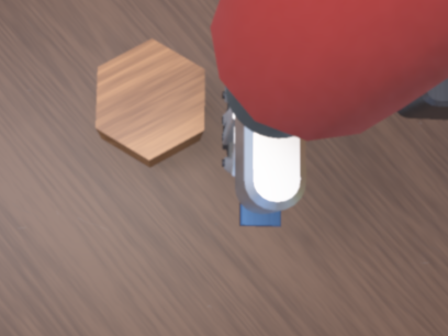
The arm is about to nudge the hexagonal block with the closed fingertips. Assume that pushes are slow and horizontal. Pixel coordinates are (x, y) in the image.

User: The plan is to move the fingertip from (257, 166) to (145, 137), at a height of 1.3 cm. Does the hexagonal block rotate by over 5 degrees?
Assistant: Yes.
